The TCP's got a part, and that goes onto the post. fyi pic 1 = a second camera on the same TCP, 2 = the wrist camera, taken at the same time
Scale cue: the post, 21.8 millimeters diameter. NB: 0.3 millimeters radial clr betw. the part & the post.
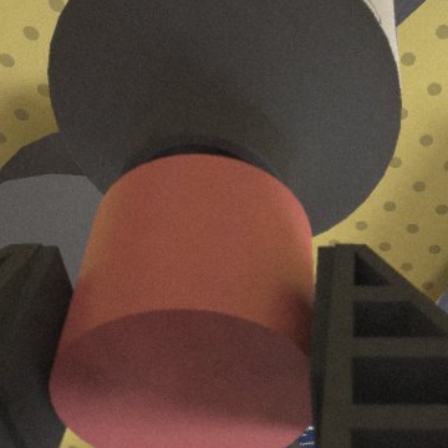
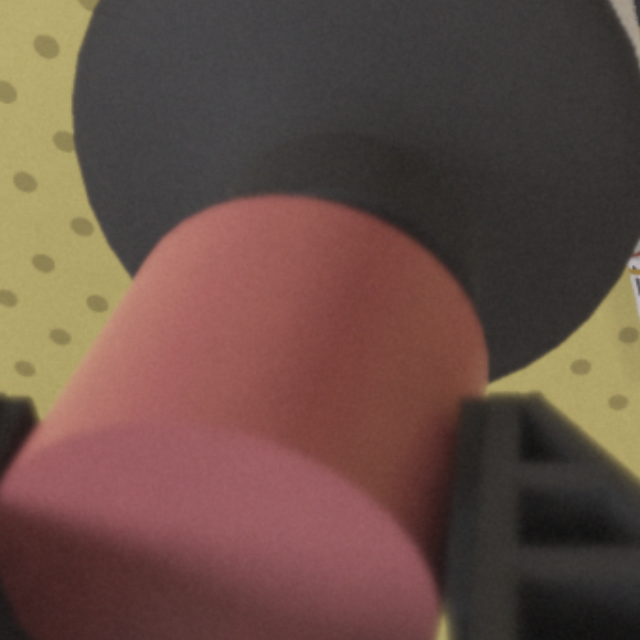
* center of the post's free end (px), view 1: [204, 203]
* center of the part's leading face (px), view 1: [205, 241]
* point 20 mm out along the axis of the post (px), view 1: [174, 313]
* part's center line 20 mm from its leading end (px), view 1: [192, 367]
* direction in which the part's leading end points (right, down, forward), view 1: [-0.09, -0.68, 0.73]
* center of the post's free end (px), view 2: [337, 314]
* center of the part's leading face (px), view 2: [311, 354]
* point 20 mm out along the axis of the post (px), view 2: [300, 492]
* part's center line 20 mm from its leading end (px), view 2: [234, 548]
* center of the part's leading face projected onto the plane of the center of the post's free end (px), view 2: [322, 304]
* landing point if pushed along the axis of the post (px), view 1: [213, 209]
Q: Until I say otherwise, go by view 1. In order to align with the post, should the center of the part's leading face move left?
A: yes
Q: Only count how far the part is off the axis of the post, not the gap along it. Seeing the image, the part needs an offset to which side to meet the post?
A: The left
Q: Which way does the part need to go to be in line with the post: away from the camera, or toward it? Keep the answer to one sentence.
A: It needs to go toward the camera.
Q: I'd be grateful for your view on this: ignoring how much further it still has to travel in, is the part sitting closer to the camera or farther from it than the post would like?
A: farther
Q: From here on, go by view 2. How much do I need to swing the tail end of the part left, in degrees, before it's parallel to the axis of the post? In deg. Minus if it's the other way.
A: -5
